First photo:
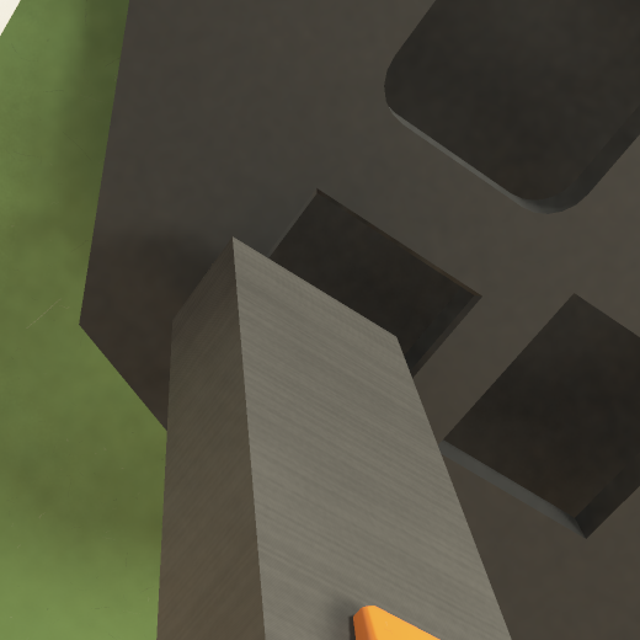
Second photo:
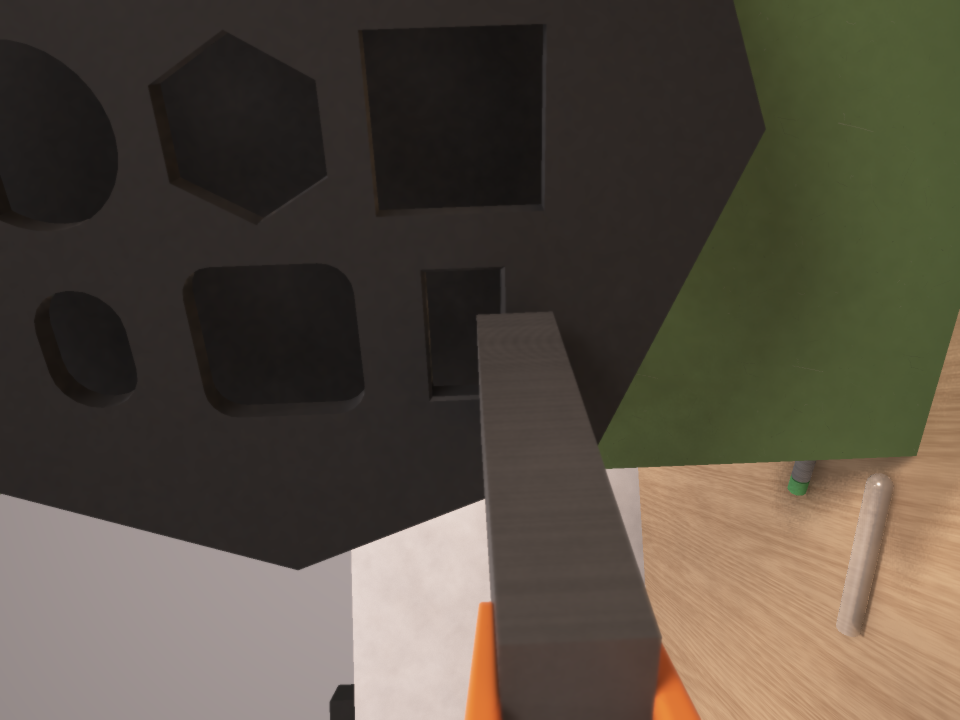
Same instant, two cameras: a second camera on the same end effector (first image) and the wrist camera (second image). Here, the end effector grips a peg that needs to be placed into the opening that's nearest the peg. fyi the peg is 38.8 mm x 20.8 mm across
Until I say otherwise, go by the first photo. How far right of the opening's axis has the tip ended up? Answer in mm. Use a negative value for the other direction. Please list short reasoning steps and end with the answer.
Tip at (285, 328), opening at (365, 288)
Gap along the axis ≈ 5.8 mm
Pushed straight in, it lands at (283, 315)
Its miss has a component of 86.5 px left
Scale that way ≈ 5.04 px/mm
Offset = 86.5 / 5.04 = 17.2 mm
Answer: -17.2
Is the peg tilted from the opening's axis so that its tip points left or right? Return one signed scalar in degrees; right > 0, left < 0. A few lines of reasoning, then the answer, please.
Tip at (285, 328)
50 mm back along its center line: (311, 480)
If it were straight, that would be at (310, 480)
The difference has a component of 0.6 px right
At about 6.64 px/mm, that's 0.6 / 6.64 = 0.1 mm
Its rear end leans asin(0.1 / 50) = 0° that way
Answer: 0
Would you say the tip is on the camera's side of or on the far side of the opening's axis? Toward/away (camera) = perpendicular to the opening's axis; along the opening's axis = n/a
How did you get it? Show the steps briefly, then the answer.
The first photo: tip at (285, 328), opening at (365, 288)
The second photo: tip at (515, 376), opening at (465, 337)
Let g be the gap along the axis, d the offset away from the first photo's camera, and s the offset to the right in the first photo
s ≈ -17.2 mm
In the first photo it looks 2.2 mm out along the axis: 0.45 g + 0.89 d + 0.09 s = 2.2
In the second photo it looks 11.6 mm out along the axis: 0.4 g - 0.7 d - 0.59 s = 11.6
Solving: g = 5.8 mm, d = 1.3 mm
Answer: Far side
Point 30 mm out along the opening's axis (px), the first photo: (391, 362)
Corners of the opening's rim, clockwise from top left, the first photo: (317, 194), (475, 297), (409, 374), (254, 279)
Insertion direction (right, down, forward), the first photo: [-0.03, -0.44, 0.90]
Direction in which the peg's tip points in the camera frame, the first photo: [-0.03, -0.44, 0.90]
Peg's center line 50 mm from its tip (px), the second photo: (532, 479)
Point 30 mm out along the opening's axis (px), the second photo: (466, 386)
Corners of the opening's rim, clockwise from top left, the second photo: (424, 273), (501, 270), (503, 395), (432, 398)
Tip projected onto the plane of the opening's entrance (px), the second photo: (513, 367)
